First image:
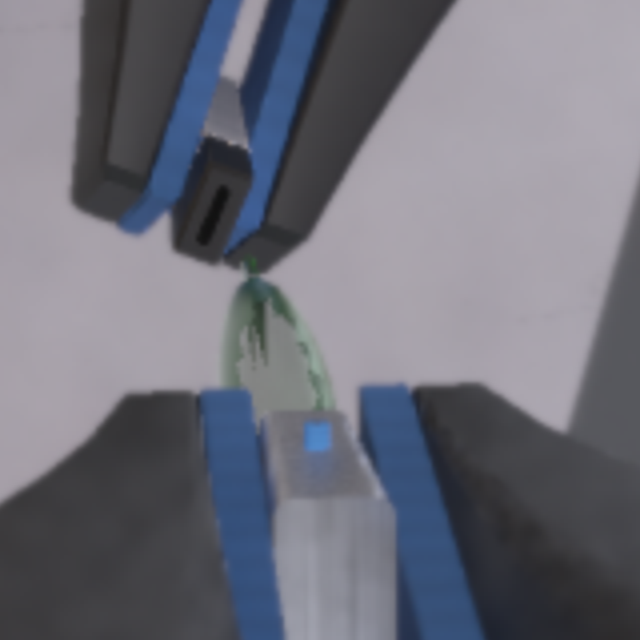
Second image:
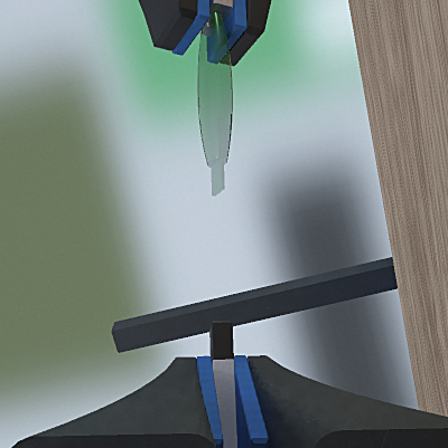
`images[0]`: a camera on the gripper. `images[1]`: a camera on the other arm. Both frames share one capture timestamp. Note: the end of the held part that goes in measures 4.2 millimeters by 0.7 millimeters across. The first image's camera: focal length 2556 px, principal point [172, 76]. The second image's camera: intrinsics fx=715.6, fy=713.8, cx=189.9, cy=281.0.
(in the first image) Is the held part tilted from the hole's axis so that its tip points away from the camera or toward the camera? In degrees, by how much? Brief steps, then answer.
Tip at [248, 288]
30 mm back along its center line: [297, 484]
If it were straight, that would be at [283, 513]
The difference has a component of 26.5 px toward the camera
At about 19.83 px/mm, that's 26.5 / 19.83 = 1.3 mm
Its rear end leans asin(1.3 / 30) = 2° that way, so its tip points away from the camera
Final answer: 2 degrees away
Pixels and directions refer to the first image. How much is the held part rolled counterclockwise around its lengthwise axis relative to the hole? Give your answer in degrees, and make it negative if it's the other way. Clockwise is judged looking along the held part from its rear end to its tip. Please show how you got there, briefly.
Across its tip, its midline runs from [242, 288] to [254, 288]
Matched to the hole, that would run from [242, 286] to [254, 290]
So it's rolled about 23° counterclockwise
Final answer: 23
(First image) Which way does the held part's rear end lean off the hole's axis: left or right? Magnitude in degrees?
2 degrees right
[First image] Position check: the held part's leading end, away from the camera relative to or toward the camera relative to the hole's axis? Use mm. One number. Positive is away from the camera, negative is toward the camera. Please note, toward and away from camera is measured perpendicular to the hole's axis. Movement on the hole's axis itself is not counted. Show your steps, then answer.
The first image: tip at [248, 288], hole at [213, 215]
The second image: tip at [218, 192], hole at [220, 325]
Let g be the gap along the axis, d the offset away from the first image's camera, and s the offset to the right in the first image
s ≈ 1.5 mm
In the first image it looks 4.4 mm out along the axis: 0.32 g + 0.95 d - 0.01 s = 4.4
In the second image it looks 22.7 mm out along the axis: 0.97 g - 0.2 d + 0.13 s = 22.7
Solving: g = 22.6 mm, d = -3.0 mm
Final answer: -3.0
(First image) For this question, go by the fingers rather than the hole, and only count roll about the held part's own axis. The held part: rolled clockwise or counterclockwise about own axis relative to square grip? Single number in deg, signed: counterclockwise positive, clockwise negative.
0
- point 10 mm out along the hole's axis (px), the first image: [219, 267]
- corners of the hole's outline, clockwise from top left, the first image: [218, 184], [232, 189], [207, 247], [194, 242]
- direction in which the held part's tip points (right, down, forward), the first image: [-0.05, -0.22, 0.97]
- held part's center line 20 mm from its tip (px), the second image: [214, 86]
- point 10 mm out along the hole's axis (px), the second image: [218, 268]
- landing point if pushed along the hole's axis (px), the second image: [223, 320]
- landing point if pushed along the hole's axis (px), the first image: [229, 169]
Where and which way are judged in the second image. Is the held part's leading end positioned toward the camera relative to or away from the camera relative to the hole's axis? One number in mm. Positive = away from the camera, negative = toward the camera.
-3.3
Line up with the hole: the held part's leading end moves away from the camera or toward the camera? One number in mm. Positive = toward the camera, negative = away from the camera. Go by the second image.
-3.3
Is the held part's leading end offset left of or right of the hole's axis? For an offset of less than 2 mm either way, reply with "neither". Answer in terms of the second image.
neither
